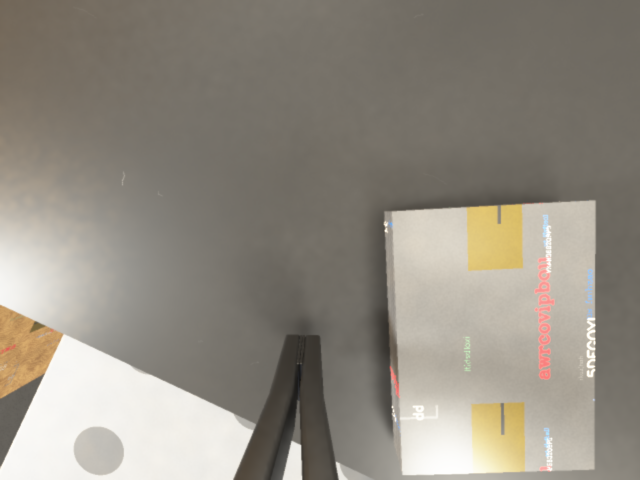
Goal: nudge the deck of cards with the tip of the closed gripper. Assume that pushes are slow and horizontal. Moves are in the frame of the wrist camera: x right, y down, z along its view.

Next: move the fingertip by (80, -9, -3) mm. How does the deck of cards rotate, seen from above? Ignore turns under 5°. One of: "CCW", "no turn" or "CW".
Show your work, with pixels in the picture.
The push goes from (303, 353) to (519, 332).
In the picture, it goes mostly right.
The center of mass is at (483, 333). Projected to the push's height, it's at (488, 337).
The push's line passes through the center of mass.
Pushing right, through the center of mass, slides it with almost no turn.
Answer: no turn
